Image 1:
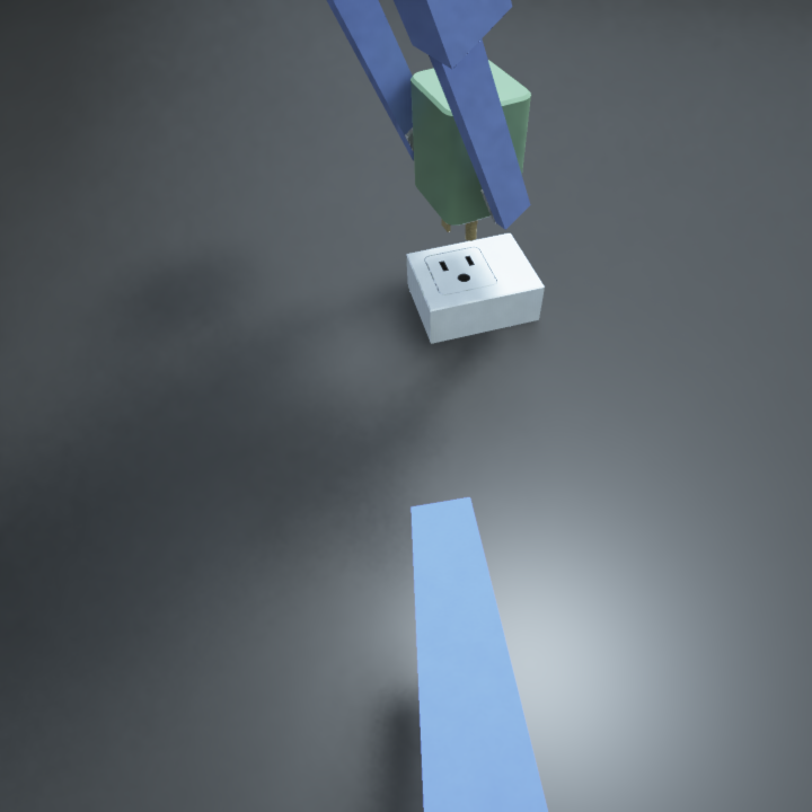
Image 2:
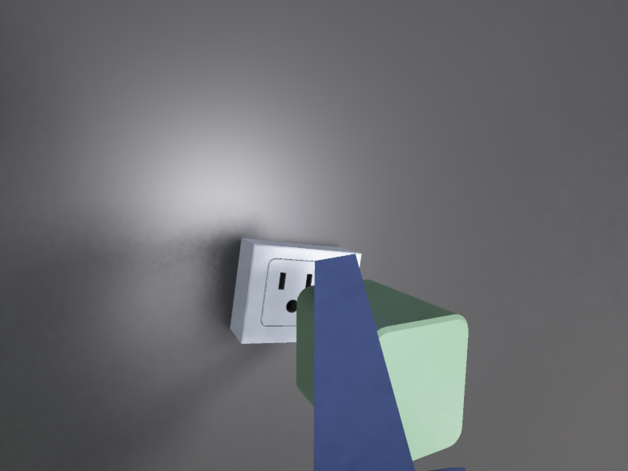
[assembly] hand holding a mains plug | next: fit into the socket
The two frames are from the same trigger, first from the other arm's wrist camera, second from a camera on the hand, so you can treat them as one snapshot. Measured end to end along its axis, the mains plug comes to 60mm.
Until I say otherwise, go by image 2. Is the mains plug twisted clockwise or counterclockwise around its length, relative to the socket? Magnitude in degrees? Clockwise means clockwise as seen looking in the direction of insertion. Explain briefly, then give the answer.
Across its tip, its midline runs from [316, 339] to [316, 298]
Matched to the socket, that would run from [313, 339] to [319, 298]
So it's rolled about 8° counterclockwise
Final answer: 8 degrees counterclockwise
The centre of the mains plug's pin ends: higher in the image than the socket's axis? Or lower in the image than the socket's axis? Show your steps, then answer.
Tip at [316, 319], socket at [294, 293]
Gap along the axis ≈ 23.5 mm
Pushed straight in, it lands at [293, 302]
Its miss has a component of 9.0 px down in the image
Scale that way ≈ 2.2 px/mm
Offset = 9.0 / 2.2 = 4.1 mm
Final answer: lower
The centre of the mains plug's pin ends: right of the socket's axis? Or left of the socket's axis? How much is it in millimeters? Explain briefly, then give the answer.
Tip at [316, 319], socket at [294, 293]
Gap along the axis ≈ 23.5 mm
Pushed straight in, it lands at [293, 302]
Its miss has a component of 0.9 px left
Scale that way ≈ 2.13 px/mm
Offset = 0.9 / 2.13 = 0.4 mm
Final answer: 0.4 mm left
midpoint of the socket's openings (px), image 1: [460, 270]
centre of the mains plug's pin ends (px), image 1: [464, 231]
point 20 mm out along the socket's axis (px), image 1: [460, 232]
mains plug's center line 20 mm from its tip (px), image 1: [465, 188]
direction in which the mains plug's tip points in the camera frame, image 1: [0.05, 0.63, 0.78]
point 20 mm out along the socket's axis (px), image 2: [313, 306]
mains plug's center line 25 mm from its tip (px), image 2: [349, 342]
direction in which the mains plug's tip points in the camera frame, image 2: [-0.44, -0.12, 0.89]
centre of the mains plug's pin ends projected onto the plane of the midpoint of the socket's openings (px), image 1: [463, 275]
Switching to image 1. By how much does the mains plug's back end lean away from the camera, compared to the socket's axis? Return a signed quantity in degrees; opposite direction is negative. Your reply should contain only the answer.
0
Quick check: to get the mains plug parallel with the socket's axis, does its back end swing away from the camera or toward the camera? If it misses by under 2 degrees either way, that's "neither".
neither
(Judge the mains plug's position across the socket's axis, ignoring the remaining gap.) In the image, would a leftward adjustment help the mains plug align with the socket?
Yes
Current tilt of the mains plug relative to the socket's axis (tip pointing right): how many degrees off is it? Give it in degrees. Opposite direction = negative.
0
